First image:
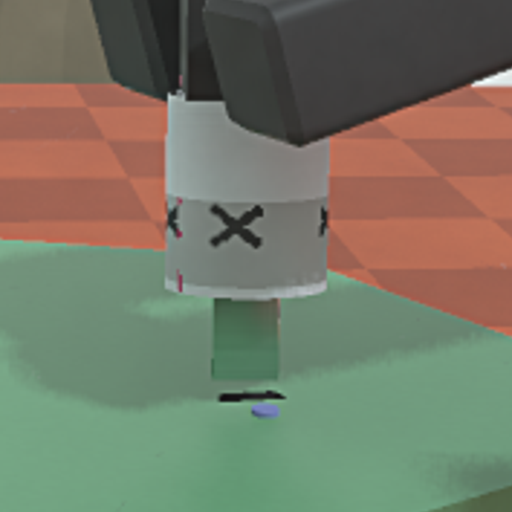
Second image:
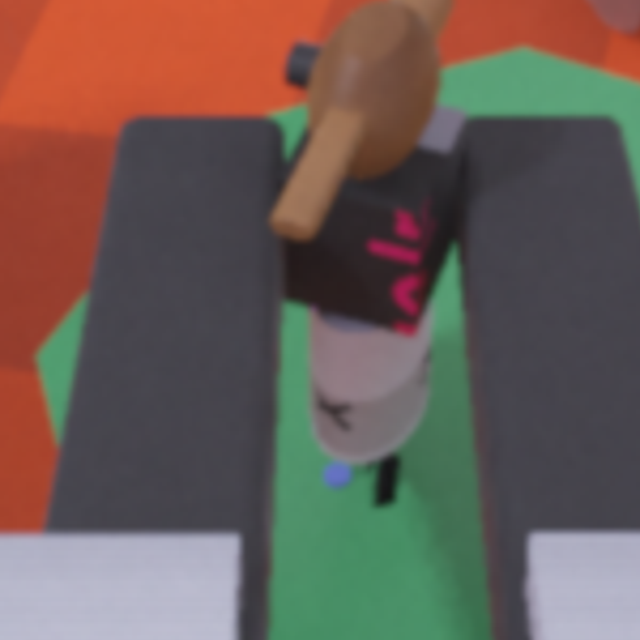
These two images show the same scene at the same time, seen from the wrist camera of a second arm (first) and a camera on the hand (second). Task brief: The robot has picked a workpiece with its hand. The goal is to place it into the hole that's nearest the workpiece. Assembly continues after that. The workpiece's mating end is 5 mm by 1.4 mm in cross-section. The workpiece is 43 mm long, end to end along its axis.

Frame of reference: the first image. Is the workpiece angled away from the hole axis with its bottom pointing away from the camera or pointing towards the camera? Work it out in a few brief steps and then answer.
Bottom at (244, 378)
10 mm back along its center line: (246, 244)
If it were straight, that would be at (250, 247)
The difference has a component of 2.9 px away from the camera
At about 3.76 px/mm, that's 2.9 / 3.76 = 0.8 mm
Its upper end leans asin(0.8 / 10) = 5° that way, so its bottom points towards the camera
=> Towards
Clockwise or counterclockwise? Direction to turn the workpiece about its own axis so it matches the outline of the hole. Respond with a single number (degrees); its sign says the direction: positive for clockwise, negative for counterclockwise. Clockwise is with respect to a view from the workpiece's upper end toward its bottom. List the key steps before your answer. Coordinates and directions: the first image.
Across its bottom, its midline runs from (211, 378) to (277, 378)
Matched to the hole, that would run from (213, 380) to (275, 376)
So it's rolled about 14° clockwise
=> -14
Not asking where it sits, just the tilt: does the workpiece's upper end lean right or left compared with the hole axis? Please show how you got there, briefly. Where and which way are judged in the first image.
Bottom at (244, 378)
10 mm back along its center line: (246, 244)
If it were straight, that would be at (250, 247)
The difference has a component of 3.9 px left
At about 13.69 px/mm, that's 3.9 / 13.69 = 0.3 mm
Its upper end leans asin(0.3 / 10) = 2° that way, so its bottom points right
=> Left
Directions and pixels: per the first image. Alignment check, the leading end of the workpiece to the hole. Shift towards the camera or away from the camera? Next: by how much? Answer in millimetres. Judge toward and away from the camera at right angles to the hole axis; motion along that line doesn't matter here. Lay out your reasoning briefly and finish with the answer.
The first image: bottom at (244, 378), hole at (249, 396)
The second image: bottom at (369, 453), hole at (387, 479)
Let g be the gap along the axis, d the offset away from the first image's camera, and s the offset to the right in the first image
s ≈ -0.4 mm
In the first image it looks 1.3 mm out along the axis: 0.94 g + 0.34 d = 1.3
In the second image it looks -1.1 mm across the axis (right is positive): 0.87 d - 0.5 s = -1.1
Solving: g = 1.9 mm, d = -1.5 mm
=> Away, 1.5 mm
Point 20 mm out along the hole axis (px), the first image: (261, 135)
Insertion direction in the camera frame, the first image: [-0.04, 0.98, 0.18]
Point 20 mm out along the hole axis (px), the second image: (367, 306)
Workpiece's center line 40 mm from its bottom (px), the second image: (374, 62)
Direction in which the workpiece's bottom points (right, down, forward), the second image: [0.00, 0.70, 0.72]
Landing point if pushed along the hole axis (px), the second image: (371, 468)
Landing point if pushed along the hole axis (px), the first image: (243, 403)
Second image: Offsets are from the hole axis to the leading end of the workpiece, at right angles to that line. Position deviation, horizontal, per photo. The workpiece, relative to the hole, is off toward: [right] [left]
Left
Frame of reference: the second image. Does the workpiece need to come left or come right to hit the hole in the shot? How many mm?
Right, 1.1 mm
